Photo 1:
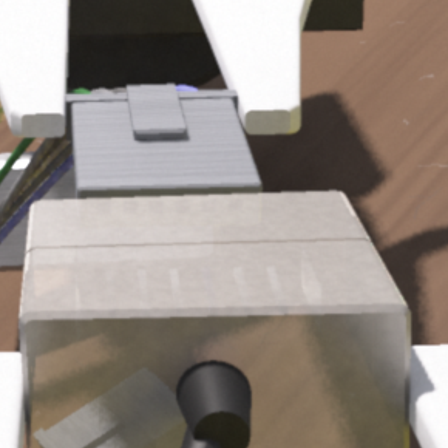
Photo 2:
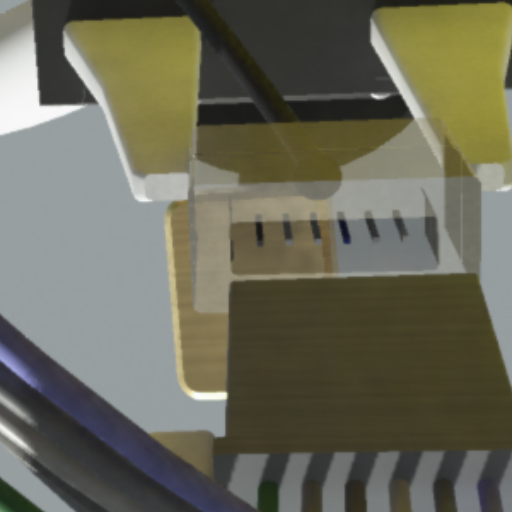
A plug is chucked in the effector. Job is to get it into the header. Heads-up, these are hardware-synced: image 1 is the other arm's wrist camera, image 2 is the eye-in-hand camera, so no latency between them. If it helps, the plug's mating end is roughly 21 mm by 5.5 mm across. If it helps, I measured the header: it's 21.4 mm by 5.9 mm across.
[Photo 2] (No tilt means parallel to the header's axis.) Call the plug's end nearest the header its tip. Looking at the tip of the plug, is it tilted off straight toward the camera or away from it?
Toward

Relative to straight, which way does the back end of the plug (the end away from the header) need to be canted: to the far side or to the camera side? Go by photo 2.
Camera side

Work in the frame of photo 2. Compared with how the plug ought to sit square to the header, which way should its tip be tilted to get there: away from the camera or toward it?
Away from the camera

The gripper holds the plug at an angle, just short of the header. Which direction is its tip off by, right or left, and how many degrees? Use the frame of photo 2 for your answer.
Right, 3 degrees

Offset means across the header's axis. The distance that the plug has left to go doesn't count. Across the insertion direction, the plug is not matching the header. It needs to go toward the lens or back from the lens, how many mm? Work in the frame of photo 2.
Back from the lens, 3 mm.

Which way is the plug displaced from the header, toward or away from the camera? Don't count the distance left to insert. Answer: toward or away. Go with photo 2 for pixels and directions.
toward
